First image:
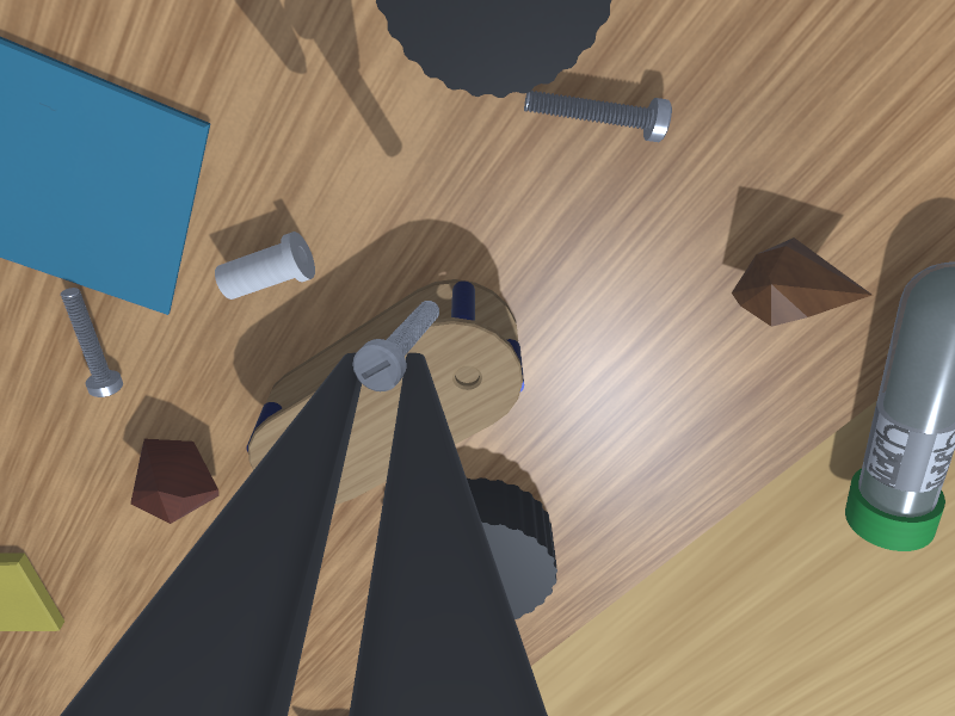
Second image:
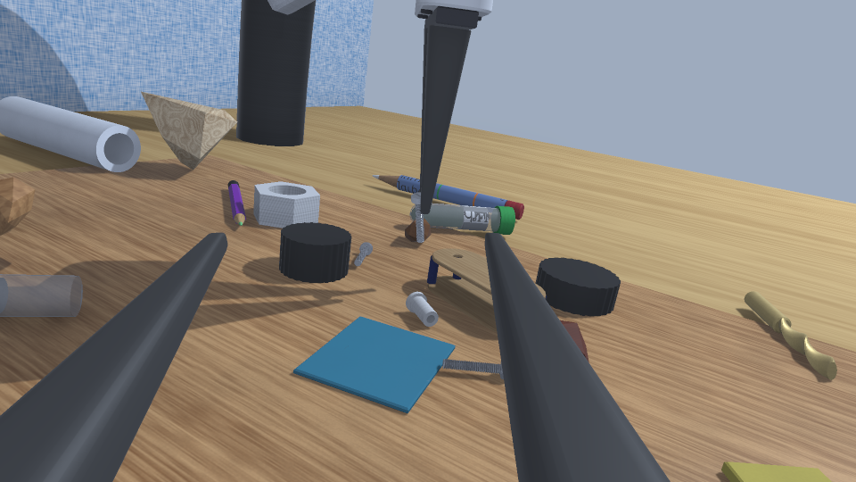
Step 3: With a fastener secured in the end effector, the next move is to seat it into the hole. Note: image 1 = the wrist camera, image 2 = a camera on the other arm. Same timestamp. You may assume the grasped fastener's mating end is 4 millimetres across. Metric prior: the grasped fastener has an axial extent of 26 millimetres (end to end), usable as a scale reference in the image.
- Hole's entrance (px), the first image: (467, 377)
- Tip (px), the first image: (429, 310)
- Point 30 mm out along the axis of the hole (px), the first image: (466, 479)
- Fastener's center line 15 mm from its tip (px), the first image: (401, 341)
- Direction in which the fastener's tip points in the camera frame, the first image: [0.25, -0.40, 0.88]
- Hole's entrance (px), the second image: (457, 255)
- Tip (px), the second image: (420, 240)
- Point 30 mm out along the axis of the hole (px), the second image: (466, 201)
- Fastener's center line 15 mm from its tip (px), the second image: (419, 215)
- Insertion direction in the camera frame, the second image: [-0.14, 0.94, 0.31]
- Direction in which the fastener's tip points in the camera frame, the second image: [0.02, 0.84, 0.55]
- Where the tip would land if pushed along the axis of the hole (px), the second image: (418, 255)
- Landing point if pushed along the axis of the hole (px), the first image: (431, 288)
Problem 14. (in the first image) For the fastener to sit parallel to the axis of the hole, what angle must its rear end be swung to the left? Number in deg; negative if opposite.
-15
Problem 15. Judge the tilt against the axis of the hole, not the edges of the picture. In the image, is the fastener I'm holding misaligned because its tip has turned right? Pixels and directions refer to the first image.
Yes
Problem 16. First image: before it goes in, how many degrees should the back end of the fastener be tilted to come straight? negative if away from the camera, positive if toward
-9°
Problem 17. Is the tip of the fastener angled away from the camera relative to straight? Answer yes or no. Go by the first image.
yes
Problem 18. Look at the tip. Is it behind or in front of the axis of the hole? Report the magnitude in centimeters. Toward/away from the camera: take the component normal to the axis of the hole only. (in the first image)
2.08 cm in front
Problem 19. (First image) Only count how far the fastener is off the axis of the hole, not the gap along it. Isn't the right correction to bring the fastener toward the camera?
No
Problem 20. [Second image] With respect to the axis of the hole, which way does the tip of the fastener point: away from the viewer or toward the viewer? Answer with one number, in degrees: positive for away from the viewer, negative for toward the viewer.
15
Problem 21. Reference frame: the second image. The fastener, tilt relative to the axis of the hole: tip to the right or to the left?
Right
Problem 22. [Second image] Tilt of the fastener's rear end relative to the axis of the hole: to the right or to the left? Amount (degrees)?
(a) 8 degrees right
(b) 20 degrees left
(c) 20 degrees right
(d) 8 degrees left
d
